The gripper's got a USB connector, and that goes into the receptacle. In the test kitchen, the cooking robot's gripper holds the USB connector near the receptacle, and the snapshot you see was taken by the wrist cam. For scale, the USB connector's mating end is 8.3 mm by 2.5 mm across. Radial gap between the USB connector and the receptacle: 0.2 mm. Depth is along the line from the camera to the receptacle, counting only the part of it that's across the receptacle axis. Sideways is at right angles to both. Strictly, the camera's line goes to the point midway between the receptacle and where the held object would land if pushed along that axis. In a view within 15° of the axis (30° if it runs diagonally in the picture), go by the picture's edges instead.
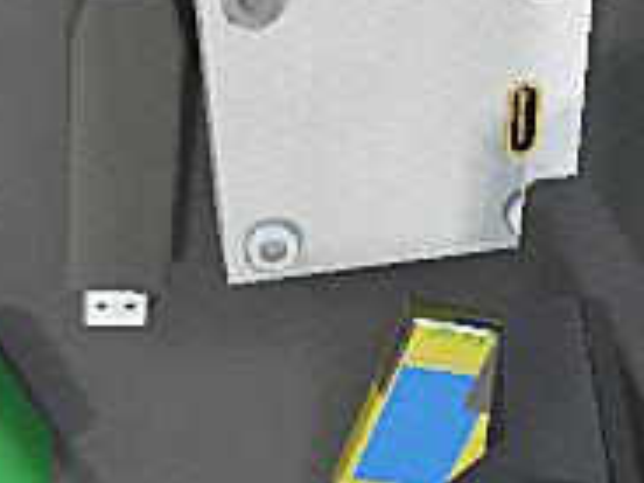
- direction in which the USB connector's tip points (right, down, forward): [-0.19, -0.65, 0.73]
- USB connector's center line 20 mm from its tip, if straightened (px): [584, 293]
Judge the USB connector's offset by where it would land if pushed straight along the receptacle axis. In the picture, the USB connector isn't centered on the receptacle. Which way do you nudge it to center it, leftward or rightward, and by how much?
Rightward, 3 mm
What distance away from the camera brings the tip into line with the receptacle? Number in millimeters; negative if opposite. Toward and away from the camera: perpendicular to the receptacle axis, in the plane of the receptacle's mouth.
-3
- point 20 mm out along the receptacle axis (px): [574, 213]
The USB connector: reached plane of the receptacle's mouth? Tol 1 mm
no
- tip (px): [531, 191]
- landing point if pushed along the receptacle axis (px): [511, 152]
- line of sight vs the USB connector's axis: 37.9°
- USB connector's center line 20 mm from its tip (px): [589, 294]
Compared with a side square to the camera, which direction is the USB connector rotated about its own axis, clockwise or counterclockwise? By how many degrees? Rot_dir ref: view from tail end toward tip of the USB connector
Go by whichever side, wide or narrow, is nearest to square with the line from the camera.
29.3° clockwise
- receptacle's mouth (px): [523, 119]
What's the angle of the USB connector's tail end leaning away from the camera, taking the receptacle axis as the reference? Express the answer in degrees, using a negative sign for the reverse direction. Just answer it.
1.1
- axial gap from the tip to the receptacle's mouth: 9 mm
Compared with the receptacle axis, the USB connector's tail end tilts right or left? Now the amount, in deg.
1.3° right
